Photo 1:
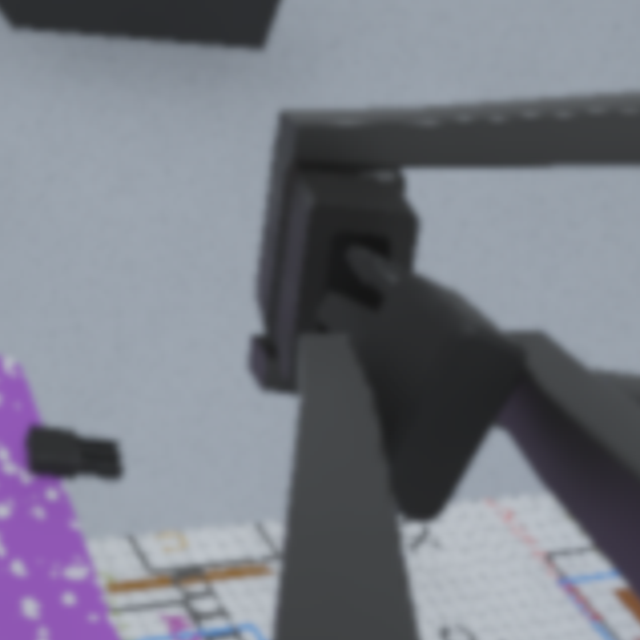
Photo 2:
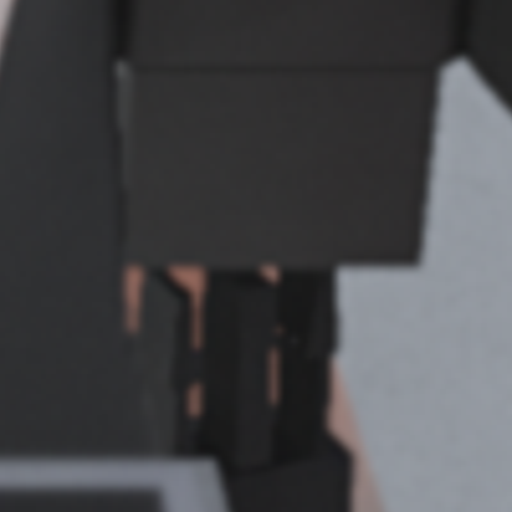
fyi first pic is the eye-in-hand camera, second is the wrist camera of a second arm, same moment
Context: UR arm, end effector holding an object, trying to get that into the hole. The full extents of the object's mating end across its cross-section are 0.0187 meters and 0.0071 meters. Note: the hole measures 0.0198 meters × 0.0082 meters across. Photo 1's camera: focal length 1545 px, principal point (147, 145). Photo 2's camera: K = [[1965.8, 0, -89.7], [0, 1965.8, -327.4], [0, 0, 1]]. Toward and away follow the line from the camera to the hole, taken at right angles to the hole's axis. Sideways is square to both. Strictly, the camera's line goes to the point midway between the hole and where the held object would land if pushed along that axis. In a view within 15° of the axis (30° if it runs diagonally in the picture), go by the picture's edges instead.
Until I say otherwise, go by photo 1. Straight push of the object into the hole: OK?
No. Tilt the object's rear end 9 degrees left and 5 degrees closer to the camera, pivoting on its tip. Roll it 22 degrees counterclockwise, as seen from its rear end. Move the object 1 mm right and 2 mm farther from the camera. Then push it straight in.

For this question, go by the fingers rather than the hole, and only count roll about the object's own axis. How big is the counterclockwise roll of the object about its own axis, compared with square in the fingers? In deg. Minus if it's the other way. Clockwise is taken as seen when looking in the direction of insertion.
-29
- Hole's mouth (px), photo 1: (352, 303)
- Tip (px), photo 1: (344, 312)
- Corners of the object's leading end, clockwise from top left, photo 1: (352, 244), (397, 266), (336, 378), (290, 357)
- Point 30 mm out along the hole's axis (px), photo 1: (385, 383)
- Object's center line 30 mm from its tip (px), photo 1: (423, 399)
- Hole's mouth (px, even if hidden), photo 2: (256, 216)
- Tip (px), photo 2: (239, 265)
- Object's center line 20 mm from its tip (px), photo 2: (233, 463)
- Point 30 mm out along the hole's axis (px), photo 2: (237, 482)
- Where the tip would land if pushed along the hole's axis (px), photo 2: (243, 202)
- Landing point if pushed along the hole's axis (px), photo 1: (338, 296)
